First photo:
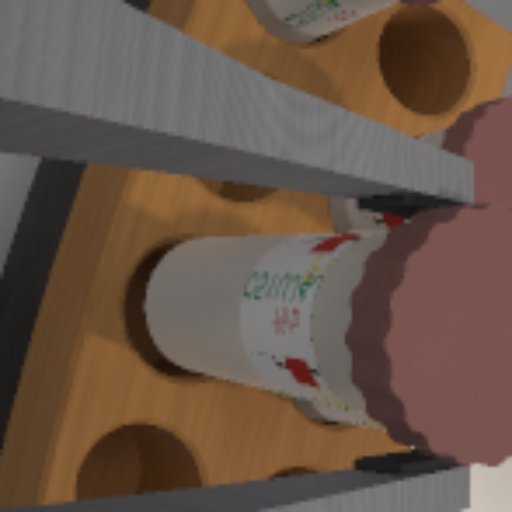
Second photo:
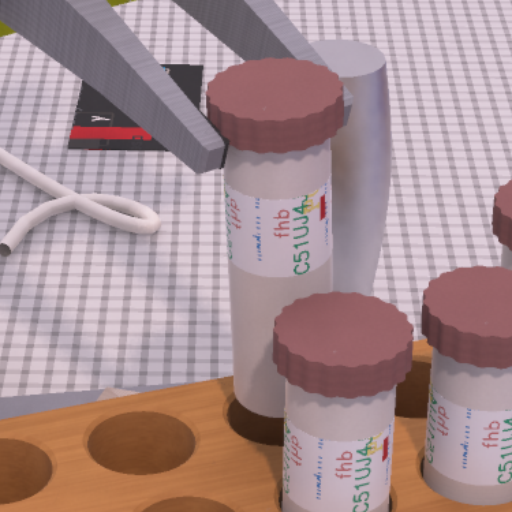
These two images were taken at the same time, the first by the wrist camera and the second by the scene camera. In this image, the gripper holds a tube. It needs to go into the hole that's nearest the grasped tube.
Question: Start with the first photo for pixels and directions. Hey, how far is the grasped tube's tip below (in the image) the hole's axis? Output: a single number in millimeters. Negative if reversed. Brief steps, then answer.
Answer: Tip at (204, 304), hole at (189, 309)
Gap along the axis ≈ 6.9 mm
Pushed straight in, it lands at (191, 305)
Its miss has a component of 3.9 px toward the top of the picture
Scale that way ≈ 4.88 px/mm
Offset = 3.9 / 4.88 = 0.8 mm
So: -0.8
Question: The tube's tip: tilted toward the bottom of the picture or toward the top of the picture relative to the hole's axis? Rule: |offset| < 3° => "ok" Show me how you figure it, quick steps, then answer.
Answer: Tip at (204, 304)
50 mm back along its center line: (328, 318)
If it were straight, that would be at (329, 298)
The difference has a component of 19.9 px toward the bottom of the picture
At about 6.36 px/mm, that's 19.9 / 6.36 = 3.1 mm
Its back end leans asin(3.1 / 50) = 4° that way, so its tip points toward the top of the picture
So: Up
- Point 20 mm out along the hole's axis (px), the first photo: (229, 307)
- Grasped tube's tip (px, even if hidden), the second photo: (284, 390)
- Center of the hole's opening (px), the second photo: (279, 411)
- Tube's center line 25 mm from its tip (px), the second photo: (281, 313)
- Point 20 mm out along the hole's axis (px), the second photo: (281, 349)
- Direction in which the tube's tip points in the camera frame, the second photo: [0.06, 0.86, 0.51]
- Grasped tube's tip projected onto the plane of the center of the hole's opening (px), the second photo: (283, 411)
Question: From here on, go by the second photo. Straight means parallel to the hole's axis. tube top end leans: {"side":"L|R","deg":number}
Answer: {"side":"L","deg":3}
